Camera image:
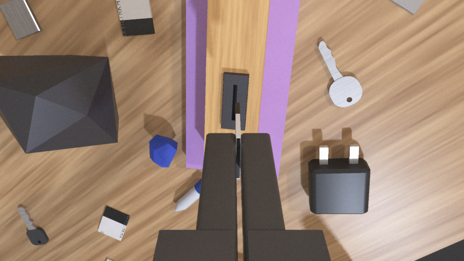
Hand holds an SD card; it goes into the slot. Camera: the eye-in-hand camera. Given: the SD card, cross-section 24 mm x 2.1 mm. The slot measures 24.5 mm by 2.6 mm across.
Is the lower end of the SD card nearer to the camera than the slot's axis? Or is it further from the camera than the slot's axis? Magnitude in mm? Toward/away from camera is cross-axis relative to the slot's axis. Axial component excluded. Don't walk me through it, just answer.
5.5 mm nearer
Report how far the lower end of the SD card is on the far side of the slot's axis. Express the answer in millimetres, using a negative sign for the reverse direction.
-5.5
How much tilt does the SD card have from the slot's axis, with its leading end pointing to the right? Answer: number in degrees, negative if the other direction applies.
-10
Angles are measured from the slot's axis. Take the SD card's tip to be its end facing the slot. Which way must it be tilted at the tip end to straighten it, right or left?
right
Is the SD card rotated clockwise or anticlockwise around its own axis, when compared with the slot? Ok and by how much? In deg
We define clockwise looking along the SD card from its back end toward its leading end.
2 degrees anticlockwise
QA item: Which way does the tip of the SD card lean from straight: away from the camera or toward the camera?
The tip leans 8° toward the camera.
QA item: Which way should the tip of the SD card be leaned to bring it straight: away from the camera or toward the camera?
The tip should be leaned 8° away from the camera.
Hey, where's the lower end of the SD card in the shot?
(237, 122)
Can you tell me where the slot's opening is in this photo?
(234, 103)
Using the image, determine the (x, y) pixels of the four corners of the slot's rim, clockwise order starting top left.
(233, 84), (237, 85), (235, 120), (231, 120)
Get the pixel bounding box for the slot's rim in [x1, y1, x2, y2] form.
[231, 84, 237, 120]
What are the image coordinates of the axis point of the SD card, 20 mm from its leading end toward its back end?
(237, 144)
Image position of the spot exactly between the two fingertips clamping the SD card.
(238, 147)
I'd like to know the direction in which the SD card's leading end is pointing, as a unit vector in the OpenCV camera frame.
[0.00, -0.55, 0.84]
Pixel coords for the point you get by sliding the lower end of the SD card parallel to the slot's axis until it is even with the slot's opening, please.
(244, 98)
